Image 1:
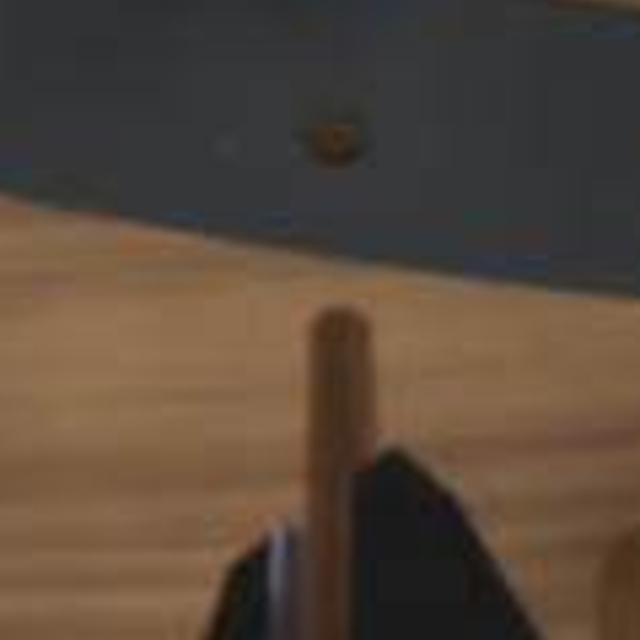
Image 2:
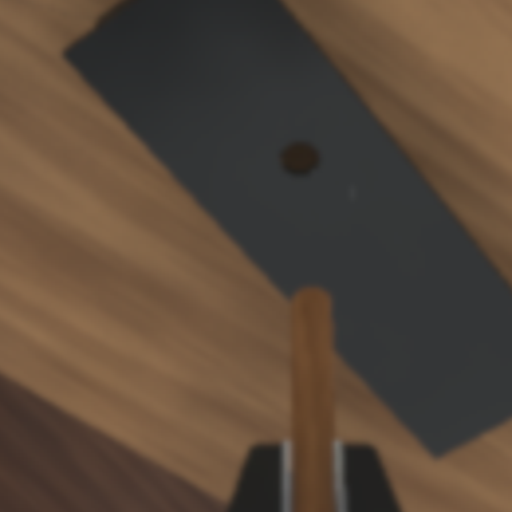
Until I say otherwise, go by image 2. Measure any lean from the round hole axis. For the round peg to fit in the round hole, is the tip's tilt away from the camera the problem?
No

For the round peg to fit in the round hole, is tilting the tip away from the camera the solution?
Yes

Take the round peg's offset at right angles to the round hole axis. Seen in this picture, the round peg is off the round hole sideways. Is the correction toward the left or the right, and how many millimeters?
Toward the left, 1.0 mm

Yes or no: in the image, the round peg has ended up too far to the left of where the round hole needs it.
No

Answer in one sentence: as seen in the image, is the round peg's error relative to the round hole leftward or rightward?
Its error is rightward.
